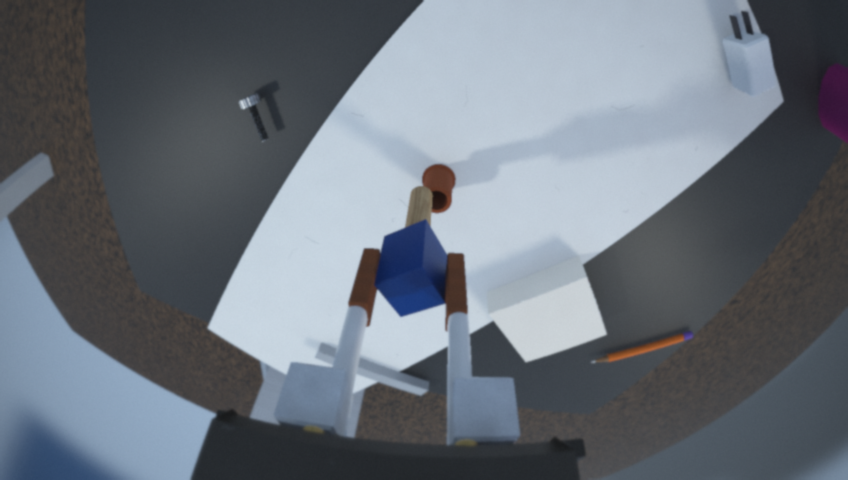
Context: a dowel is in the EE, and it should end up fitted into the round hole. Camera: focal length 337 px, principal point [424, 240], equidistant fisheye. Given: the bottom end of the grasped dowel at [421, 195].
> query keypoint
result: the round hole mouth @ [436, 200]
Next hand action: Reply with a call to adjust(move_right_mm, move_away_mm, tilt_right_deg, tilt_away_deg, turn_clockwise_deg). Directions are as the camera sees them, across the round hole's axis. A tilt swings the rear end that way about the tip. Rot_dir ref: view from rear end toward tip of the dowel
adjust(9.3, 4.0, -2, 2, 0)
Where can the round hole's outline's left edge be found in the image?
[425, 198]
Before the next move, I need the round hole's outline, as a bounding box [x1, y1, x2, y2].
[425, 190, 447, 209]
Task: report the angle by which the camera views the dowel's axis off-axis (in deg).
29°
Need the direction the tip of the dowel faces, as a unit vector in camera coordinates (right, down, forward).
[0.05, -0.60, 0.80]
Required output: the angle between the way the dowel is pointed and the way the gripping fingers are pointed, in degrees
0°
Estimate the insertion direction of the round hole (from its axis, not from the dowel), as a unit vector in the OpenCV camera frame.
[0.09, -0.61, 0.78]
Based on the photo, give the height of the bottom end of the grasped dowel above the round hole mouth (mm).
3.8 mm
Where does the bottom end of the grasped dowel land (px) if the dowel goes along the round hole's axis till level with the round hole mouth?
[421, 192]
